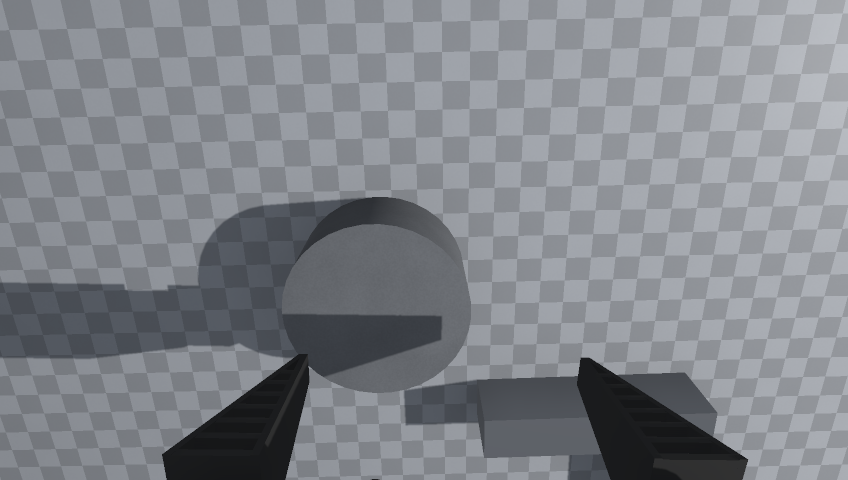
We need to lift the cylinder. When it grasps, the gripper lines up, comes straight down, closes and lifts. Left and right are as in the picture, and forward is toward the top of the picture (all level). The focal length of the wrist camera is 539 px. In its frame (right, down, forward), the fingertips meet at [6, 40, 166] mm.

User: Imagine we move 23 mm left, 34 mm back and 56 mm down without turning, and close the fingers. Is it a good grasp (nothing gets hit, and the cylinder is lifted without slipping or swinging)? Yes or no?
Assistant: No
